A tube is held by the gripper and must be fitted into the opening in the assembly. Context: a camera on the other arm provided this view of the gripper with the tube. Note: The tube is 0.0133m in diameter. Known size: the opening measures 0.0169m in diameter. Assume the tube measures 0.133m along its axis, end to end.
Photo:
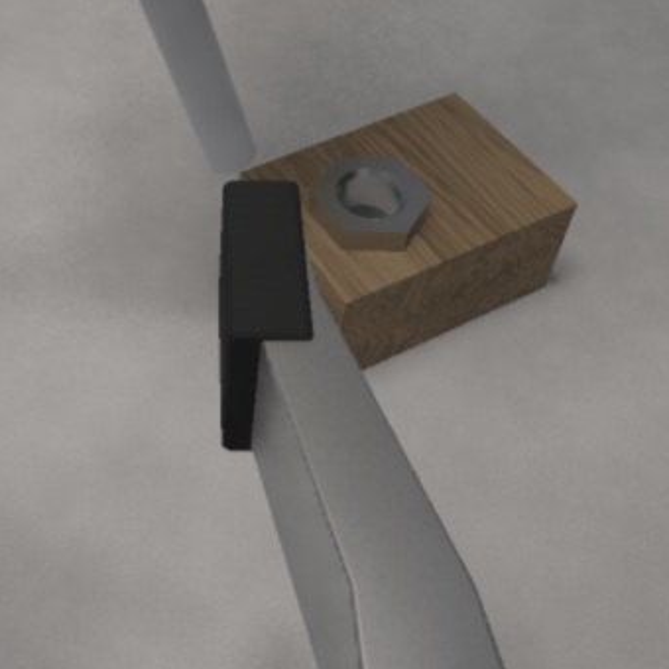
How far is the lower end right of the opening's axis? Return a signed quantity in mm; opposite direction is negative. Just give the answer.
-38.0

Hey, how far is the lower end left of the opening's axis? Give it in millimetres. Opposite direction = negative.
38.0

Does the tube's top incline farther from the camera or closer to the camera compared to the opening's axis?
Closer

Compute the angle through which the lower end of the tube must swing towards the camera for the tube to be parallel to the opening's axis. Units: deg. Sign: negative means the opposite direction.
5

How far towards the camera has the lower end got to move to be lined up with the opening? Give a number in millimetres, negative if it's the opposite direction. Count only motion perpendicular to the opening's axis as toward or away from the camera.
-14.6

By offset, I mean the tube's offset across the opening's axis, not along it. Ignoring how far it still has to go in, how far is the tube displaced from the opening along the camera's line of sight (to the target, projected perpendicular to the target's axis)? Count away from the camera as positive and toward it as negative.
-14.6 mm

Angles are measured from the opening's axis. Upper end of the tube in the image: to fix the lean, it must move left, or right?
right

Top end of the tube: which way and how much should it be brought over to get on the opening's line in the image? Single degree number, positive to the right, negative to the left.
16°
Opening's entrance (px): [371, 193]
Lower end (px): [231, 155]
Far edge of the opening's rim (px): [372, 172]
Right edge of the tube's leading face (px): [256, 152]
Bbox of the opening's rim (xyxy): [341, 172, 402, 214]
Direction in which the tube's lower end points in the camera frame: [0.29, 0.61, 0.74]
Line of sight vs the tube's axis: 46 deg
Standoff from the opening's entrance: 22.3 mm
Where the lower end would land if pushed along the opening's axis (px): [229, 215]
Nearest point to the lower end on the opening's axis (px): [382, 132]
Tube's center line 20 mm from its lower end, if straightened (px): [233, 93]
